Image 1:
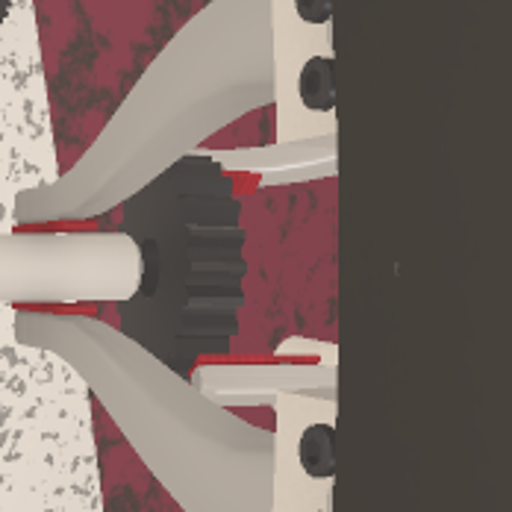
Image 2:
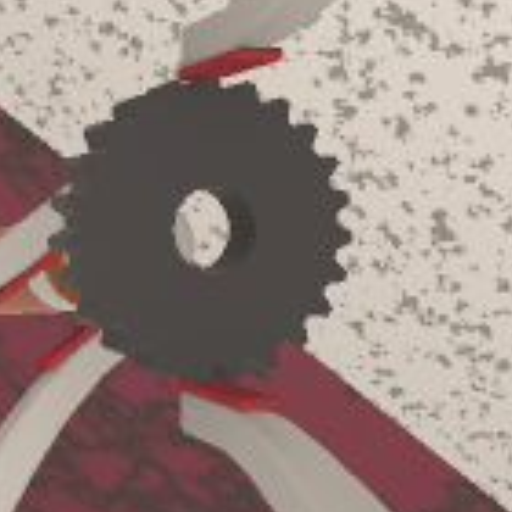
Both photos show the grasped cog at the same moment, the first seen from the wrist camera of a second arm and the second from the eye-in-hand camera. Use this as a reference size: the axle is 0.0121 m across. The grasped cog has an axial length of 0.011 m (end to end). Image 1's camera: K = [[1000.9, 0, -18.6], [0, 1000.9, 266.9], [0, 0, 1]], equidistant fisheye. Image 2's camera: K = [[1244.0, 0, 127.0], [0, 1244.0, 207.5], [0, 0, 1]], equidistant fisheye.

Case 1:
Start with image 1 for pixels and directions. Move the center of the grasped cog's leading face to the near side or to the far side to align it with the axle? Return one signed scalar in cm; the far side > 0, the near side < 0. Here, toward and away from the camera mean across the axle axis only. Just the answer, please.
-0.31
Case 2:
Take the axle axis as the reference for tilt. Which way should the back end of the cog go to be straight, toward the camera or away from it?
Away from the camera, by 6°.
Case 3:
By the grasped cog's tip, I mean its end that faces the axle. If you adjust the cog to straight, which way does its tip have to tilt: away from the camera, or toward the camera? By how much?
Toward the camera, 6 degrees
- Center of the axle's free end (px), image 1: (131, 267)
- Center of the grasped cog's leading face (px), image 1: (148, 267)
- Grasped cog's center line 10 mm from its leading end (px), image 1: (197, 268)
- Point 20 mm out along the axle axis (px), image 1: (225, 267)
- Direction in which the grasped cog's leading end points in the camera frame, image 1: [-0.98, -0.02, -0.17]
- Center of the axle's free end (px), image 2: (162, 244)
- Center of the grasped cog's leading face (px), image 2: (190, 229)
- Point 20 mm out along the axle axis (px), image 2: (217, 234)
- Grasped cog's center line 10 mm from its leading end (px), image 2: (214, 229)
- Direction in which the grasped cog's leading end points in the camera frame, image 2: [-0.29, 0.02, 0.96]
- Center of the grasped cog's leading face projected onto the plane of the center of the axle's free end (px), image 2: (177, 232)
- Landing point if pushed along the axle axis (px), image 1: (125, 267)
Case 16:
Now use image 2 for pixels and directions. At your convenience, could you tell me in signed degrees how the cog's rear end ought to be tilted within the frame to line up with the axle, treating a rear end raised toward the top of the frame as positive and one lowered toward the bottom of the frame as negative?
+4°
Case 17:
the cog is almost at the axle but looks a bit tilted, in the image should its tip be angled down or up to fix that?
its tip should be angled down.
